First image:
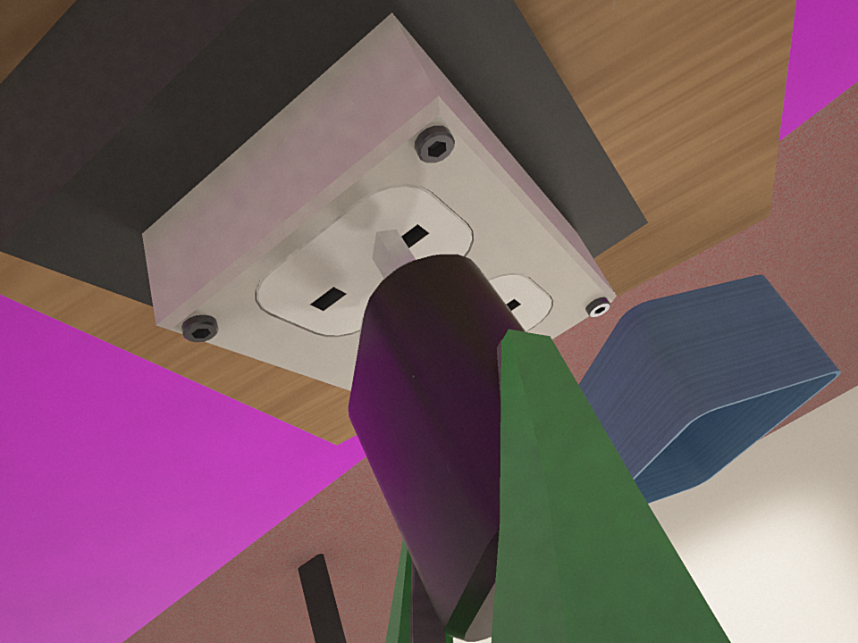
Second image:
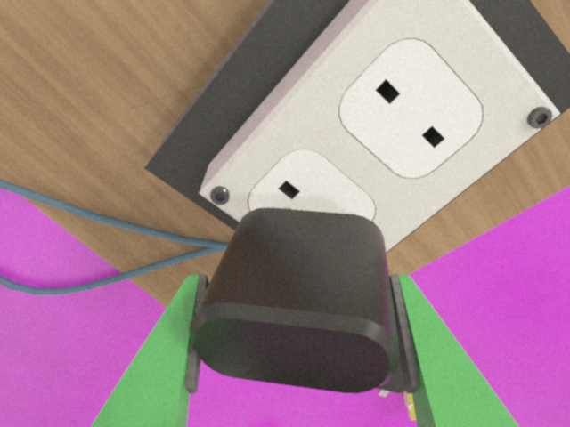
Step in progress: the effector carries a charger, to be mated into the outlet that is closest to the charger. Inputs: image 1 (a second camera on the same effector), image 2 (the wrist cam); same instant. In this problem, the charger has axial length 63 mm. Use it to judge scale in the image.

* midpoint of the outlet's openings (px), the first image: [368, 269]
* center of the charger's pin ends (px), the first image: [375, 286]
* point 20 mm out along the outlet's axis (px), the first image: [399, 349]
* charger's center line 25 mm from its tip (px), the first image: [427, 377]
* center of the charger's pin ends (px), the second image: [313, 213]
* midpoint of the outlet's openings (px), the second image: [312, 208]
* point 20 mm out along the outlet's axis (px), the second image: [316, 240]
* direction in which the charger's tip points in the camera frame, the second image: [0.16, -0.46, 0.87]
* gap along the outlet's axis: 4.3 mm
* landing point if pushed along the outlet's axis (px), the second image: [312, 207]
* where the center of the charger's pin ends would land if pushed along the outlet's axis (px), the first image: [369, 270]
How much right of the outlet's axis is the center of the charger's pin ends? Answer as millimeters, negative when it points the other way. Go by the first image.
0.1
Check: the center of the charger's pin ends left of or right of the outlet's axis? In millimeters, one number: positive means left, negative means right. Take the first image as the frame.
-0.1
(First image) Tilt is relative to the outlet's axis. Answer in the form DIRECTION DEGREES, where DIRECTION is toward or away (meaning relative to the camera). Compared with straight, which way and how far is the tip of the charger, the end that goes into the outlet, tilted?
away 7
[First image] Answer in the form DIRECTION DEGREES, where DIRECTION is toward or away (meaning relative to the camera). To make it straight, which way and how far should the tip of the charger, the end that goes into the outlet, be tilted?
toward 7
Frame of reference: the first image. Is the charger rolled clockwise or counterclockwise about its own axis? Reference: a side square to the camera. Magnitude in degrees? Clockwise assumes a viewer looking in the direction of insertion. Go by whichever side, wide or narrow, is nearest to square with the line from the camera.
29° clockwise
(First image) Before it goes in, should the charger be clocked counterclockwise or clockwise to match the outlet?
clockwise
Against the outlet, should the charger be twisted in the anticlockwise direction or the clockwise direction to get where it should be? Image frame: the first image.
clockwise
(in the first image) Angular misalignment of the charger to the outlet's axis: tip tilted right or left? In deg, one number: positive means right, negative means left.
-6
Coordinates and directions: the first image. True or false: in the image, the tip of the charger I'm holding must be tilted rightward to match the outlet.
True
